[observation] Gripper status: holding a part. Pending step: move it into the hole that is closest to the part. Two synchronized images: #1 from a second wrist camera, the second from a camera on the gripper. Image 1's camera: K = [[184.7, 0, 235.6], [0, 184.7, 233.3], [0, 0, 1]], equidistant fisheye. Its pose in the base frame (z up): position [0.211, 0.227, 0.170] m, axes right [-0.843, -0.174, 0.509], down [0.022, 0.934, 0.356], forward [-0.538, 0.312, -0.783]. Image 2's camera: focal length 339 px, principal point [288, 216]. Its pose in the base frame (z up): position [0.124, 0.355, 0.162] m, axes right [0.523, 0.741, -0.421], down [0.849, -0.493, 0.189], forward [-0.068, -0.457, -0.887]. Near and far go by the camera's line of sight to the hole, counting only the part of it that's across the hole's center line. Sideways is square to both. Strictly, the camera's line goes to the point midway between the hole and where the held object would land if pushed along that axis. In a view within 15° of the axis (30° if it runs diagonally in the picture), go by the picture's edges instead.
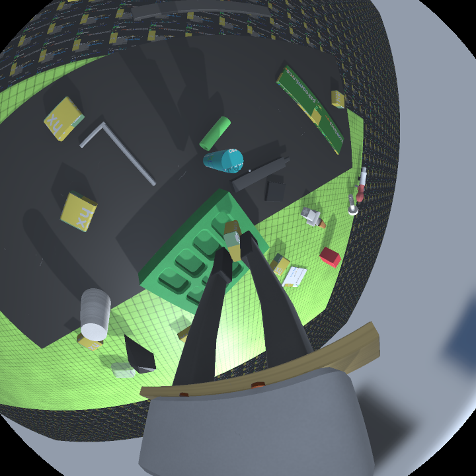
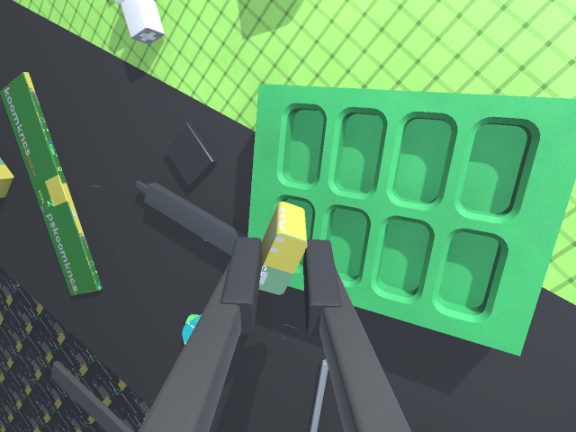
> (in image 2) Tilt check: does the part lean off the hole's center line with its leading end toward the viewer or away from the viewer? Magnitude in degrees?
11° away

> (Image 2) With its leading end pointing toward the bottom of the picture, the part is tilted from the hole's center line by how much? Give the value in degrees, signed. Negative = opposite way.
-29

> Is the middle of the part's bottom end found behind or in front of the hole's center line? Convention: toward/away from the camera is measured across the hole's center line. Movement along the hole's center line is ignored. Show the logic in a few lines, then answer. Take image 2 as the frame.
Image 2: leading end at [281, 230], hole at [291, 234]
Image 1: leading end at [235, 234], hole at [226, 227]
Let g be the gap along the axis, d the offset away from image 2's camera, and s the offset downward in image 2
s ≈ -3.7 mm
In image 2 it looks 2.8 mm out along the axis: 0.48 g + 0.88 d + 0.02 s = 2.8
In image 1 it looks 10.2 mm out along the axis: 0.57 g - 0.37 d - 0.73 s = 10.2
Solving: g = 11.3 mm, d = -2.9 mm
=> In front

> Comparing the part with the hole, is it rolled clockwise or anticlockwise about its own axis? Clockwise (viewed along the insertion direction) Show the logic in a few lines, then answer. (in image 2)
Across its leading end, its midline runs from [268, 226] to [294, 234]
Matched to the hole, that would run from [267, 230] to [295, 230]
So it's rolled about 19° clockwise
=> Clockwise

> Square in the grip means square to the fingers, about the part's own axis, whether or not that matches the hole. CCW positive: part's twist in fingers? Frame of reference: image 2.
-19°

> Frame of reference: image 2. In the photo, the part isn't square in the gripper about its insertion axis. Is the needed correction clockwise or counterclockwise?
Counterclockwise
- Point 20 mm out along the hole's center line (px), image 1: [237, 234]
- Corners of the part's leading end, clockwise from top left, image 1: [224, 223], [237, 219], [245, 244], [233, 247]
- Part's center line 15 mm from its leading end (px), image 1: [235, 241]
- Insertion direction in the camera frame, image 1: [-0.51, -0.36, 0.78]
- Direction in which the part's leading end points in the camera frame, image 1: [0.00, -0.44, 0.90]
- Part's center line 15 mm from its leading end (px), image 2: [280, 251]
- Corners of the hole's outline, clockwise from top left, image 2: [278, 197], [312, 204], [304, 271], [272, 262]
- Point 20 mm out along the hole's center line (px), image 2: [271, 245]
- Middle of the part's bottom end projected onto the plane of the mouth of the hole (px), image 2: [292, 225]
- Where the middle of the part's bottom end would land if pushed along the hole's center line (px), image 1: [229, 230]

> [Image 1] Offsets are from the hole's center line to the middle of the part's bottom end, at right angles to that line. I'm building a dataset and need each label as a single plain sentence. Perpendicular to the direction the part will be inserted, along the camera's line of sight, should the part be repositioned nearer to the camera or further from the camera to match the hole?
It should be repositioned nearer to the camera.

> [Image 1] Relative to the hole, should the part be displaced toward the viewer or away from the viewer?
Toward the viewer
